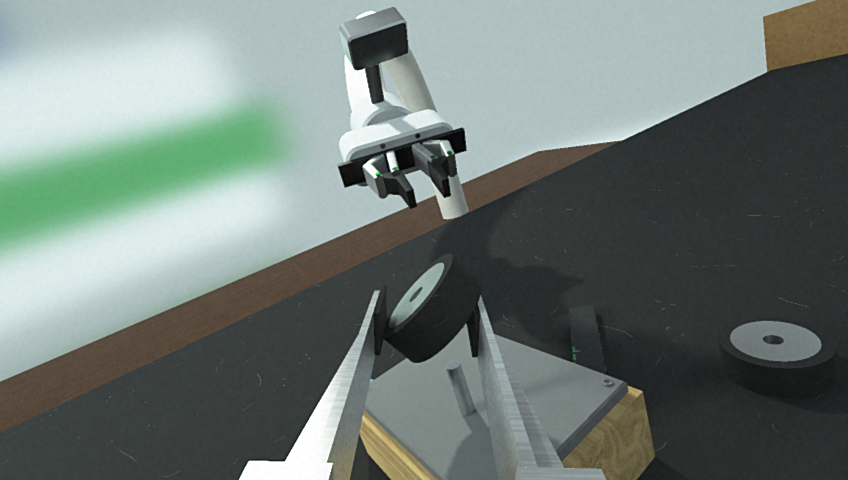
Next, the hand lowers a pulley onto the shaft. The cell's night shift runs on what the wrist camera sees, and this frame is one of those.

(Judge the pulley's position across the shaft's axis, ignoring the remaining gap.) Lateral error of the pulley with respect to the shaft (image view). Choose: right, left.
Right
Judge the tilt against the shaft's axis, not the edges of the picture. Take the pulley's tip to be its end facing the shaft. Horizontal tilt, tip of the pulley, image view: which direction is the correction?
Left
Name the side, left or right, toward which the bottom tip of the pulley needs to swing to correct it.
left
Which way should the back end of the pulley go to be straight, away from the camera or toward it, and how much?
Toward the camera, 6 degrees.
